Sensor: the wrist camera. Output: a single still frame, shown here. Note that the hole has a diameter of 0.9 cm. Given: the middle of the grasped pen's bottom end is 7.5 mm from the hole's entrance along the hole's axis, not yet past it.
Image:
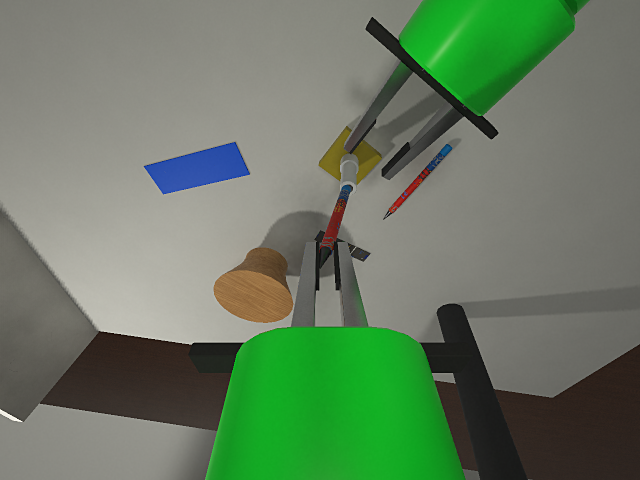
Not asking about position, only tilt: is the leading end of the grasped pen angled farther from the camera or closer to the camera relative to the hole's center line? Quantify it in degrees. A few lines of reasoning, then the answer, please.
Leading end at x=346, y=188
50 mm back along its center line: x=337, y=215
If it were straight, that would be at x=344, y=220
The difference has a component of 4.9 px closer to the camera
At about 1.11 px/mm, that's 4.9 / 1.11 = 4.4 mm
Its back end leans asin(4.4 / 50) = 5° that way, so its leading end points farther from the camera
=> 5° farther

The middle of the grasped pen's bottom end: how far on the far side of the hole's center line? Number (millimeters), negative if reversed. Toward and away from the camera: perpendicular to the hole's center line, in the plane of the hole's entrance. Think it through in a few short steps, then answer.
Leading end at x=346, y=188, hole at x=348, y=188
Gap along the axis ≈ 7.5 mm
Pushed straight in, it lands at x=346, y=184
Its miss has a component of 3.7 px closer to the camera
Scale that way ≈ 0.98 px/mm
Offset = 3.7 / 0.98 = 3.8 mm
=> -3.8

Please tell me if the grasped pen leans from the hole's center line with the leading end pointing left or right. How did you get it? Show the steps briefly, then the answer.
Leading end at x=346, y=188
50 mm back along its center line: x=337, y=215
If it were straight, that would be at x=344, y=220
The difference has a component of 7.2 px left
At about 1.34 px/mm, that's 7.2 / 1.34 = 5.4 mm
Its back end leans asin(5.4 / 50) = 6° that way, so its leading end points right
=> right

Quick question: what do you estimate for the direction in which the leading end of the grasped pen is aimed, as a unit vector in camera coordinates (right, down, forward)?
[0.21, -0.55, 0.81]

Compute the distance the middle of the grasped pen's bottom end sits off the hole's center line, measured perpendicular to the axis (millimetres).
4.2
